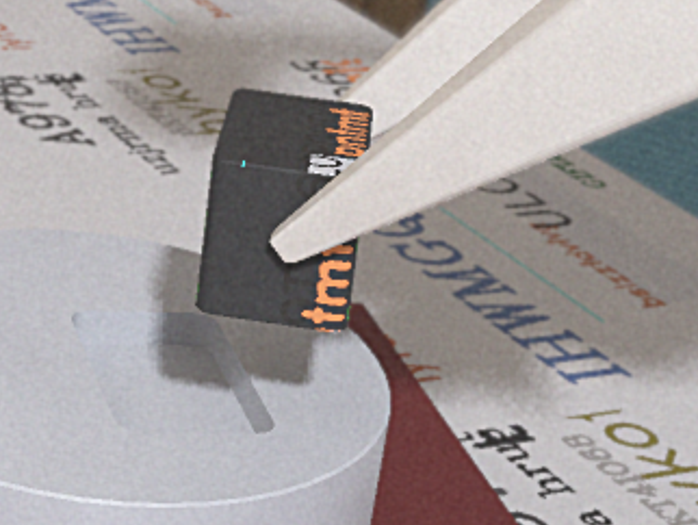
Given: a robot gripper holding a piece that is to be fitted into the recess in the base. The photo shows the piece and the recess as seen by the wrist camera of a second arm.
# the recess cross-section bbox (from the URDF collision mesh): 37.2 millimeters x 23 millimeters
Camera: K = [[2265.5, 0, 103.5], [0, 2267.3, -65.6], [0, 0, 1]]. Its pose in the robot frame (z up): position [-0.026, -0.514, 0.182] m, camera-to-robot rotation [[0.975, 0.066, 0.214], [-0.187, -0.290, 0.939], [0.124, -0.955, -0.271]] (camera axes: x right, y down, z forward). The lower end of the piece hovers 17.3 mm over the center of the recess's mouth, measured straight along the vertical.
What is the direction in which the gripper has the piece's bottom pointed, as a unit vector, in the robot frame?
[0.02, -0.05, -1.00]
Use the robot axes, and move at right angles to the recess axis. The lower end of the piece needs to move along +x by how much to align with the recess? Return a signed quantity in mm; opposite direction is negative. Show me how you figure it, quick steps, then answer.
Move right ≈ -13.5 mm, along [0.95, -0.30, 0.00]
Move to the far side ≈ 0.8 mm, along [0.30, 0.95, 0.00]
x: -13.5 × 0.95 + 0.8 × 0.3 = -12.6 mm
Final answer: -12.6
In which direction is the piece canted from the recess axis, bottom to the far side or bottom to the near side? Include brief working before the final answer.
If it were straight, the piece would be seen about 66° from end-on
It's seen about 69° from end-on
Its rear end leans 69 - 66 = 3° to the far side, so its bottom points to the near side
Final answer: Near side
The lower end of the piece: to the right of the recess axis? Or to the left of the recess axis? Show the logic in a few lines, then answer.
Bottom at [278, 277], recess at [169, 369]
Gap along the axis ≈ 17.3 mm
Pushed straight in, it lands at [261, 387]
Its miss has a component of 93.5 px right
Scale that way ≈ 6.93 px/mm
Offset = 93.5 / 6.93 = 13.5 mm
Final answer: Right
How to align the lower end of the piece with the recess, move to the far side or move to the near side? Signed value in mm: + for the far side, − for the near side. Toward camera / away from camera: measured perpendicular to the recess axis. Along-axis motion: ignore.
0.8
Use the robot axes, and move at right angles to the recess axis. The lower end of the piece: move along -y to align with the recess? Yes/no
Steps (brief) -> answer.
Move right ≈ -13.5 mm, along [0.95, -0.30, 0.00]
Move to the far side ≈ 0.8 mm, along [0.30, 0.95, 0.00]
y: -13.5 × -0.3 + 0.8 × 0.95 = 4.8 mm
Final answer: No
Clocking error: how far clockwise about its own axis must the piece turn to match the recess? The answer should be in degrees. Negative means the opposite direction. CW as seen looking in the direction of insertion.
-20
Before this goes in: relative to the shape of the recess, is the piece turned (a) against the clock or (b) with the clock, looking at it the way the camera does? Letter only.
b
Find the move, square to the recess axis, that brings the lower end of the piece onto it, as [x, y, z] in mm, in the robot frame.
[-12.6, 4.8, 0.0]
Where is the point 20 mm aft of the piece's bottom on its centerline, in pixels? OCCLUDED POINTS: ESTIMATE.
[294, 144]
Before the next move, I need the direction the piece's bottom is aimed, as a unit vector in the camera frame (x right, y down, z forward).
[-0.10, 0.97, 0.23]
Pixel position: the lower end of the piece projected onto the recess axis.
[185, 259]
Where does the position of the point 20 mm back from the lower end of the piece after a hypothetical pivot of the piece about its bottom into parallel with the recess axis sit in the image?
[299, 146]
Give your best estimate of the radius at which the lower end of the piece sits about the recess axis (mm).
13.5 mm
